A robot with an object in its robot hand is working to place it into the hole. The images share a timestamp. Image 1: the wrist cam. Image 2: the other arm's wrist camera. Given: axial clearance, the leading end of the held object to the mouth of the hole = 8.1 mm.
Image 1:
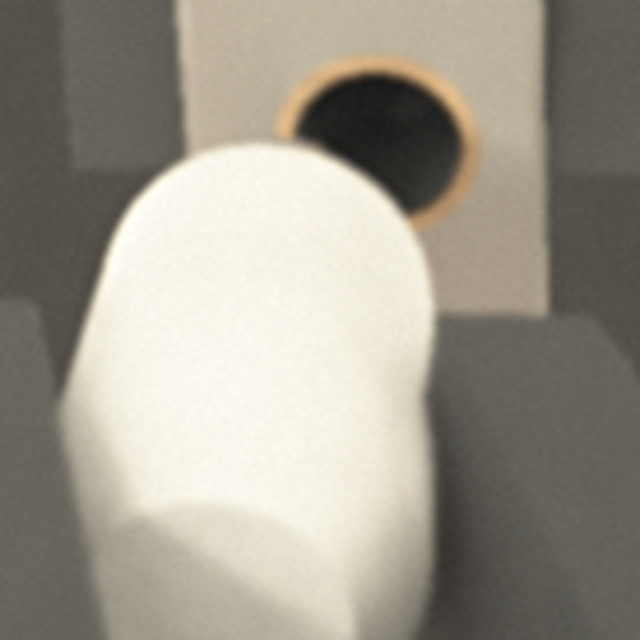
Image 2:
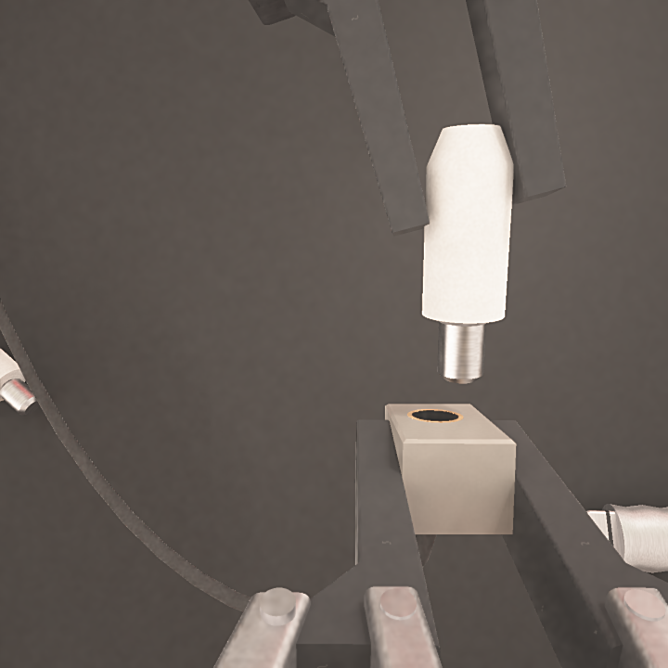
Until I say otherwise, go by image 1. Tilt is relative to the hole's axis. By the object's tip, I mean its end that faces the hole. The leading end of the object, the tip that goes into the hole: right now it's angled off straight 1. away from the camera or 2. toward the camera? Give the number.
1
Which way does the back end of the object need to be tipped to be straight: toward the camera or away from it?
The back end needs to be tipped away from the camera.
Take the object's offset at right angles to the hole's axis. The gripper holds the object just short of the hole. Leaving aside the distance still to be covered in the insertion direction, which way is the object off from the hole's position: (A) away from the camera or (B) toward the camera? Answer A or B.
A
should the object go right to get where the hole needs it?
yes
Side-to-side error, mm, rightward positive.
-5 mm
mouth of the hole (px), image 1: [377, 146]
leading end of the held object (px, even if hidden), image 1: [280, 210]
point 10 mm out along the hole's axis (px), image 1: [371, 225]
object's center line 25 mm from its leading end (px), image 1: [253, 379]
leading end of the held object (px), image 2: [459, 378]
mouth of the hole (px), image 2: [435, 415]
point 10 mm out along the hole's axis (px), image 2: [436, 369]
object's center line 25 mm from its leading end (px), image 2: [465, 261]
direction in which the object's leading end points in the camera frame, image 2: [0.02, 0.97, 0.24]
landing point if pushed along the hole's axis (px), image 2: [458, 415]
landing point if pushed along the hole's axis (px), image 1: [288, 148]
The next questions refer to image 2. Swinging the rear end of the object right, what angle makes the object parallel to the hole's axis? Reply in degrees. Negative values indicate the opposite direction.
-1
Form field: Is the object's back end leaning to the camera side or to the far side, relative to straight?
The back end leans 8° to the camera side.
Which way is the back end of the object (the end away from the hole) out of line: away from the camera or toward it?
Toward it
